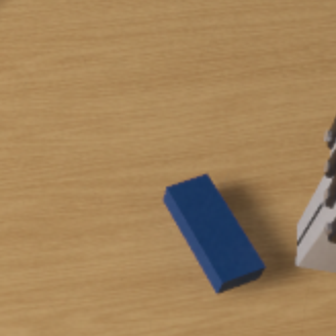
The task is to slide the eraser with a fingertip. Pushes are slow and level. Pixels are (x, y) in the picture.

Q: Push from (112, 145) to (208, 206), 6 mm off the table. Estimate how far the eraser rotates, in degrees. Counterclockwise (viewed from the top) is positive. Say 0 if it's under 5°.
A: -16
